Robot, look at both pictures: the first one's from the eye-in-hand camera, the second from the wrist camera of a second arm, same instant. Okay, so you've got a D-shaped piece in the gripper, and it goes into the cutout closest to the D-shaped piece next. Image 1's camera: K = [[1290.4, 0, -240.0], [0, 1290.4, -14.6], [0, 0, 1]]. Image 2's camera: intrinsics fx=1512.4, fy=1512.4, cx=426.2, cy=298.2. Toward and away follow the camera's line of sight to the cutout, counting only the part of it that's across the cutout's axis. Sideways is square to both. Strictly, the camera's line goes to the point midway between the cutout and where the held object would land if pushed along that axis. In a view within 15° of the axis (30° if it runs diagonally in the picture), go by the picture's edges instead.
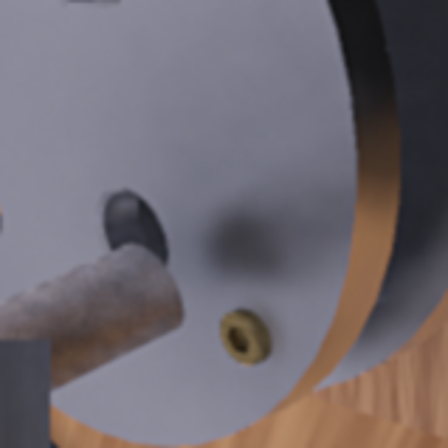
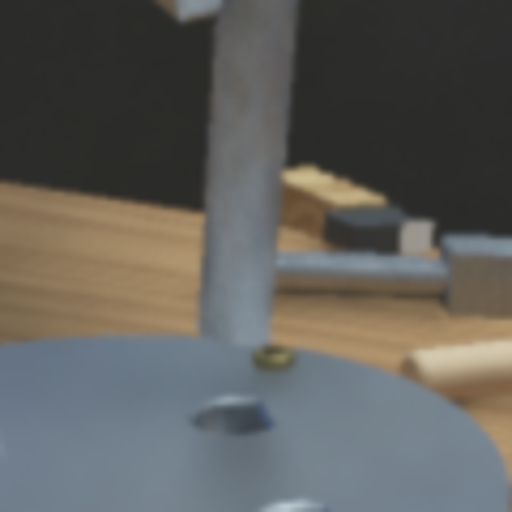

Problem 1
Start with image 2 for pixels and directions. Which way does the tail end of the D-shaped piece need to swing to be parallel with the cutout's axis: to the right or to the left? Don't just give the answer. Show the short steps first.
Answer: Leading end at [239, 330]
30 mm back along its center line: [254, 129]
If it were straight, that would be at [234, 128]
The difference has a component of 19.5 px to the right
At about 7.19 px/mm, that's 19.5 / 7.19 = 2.7 mm
Its tail end leans asin(2.7 / 30) = 5° that way, so its leading end points to the left
So: Left
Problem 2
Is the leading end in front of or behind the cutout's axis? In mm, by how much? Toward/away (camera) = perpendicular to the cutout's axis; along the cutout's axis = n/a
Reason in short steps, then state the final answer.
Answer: Image 2: leading end at [239, 330], cutout at [237, 415]
Image 1: leading end at [148, 290], cutout at [130, 237]
Let g be the gap along the axis, d the offset away from image 2's camera, and s the offset to the right in image 2
s ≈ 0.6 mm
In image 2 it looks 12.4 mm out along the axis: 0.92 g + 0.38 d = 12.4
In image 1 it looks 0.6 mm out along the axis: 0.79 g - 0.52 d + 0.33 s = 0.6
Solving: g = 8.5 mm, d = 12.1 mm
So: Behind, 12.1 mm
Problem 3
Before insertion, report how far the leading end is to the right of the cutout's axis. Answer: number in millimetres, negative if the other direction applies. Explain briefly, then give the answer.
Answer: Leading end at [239, 330], cutout at [237, 415]
Gap along the axis ≈ 8.4 mm
Pushed straight in, it lands at [240, 384]
Its miss has a component of 4.2 px to the right
Scale that way ≈ 6.99 px/mm
Offset = 4.2 / 6.99 = 0.6 mm
So: 0.6
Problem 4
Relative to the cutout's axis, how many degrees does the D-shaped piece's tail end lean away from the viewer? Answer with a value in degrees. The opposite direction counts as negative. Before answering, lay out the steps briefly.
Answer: If it were straight, the D-shaped piece would be seen about 71° from end-on
It's seen about 70° from end-on
Its tail end leans 71 - 70 = 1° toward the viewer, so its leading end points away from the viewer
So: -1
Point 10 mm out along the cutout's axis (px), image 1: [74, 257]
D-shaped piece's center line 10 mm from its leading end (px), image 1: [86, 320]
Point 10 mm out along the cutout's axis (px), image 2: [235, 348]
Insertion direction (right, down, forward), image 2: [-0.02, 0.95, 0.31]
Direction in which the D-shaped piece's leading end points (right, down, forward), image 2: [-0.11, 0.94, 0.32]
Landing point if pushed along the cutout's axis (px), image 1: [197, 272]
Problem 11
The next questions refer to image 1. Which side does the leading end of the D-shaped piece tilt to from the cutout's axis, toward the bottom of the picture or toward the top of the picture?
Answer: Up
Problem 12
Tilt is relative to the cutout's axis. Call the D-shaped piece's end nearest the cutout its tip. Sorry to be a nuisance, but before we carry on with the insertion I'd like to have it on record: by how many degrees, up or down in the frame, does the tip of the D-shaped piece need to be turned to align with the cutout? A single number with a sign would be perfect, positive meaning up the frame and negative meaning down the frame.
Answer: -4°
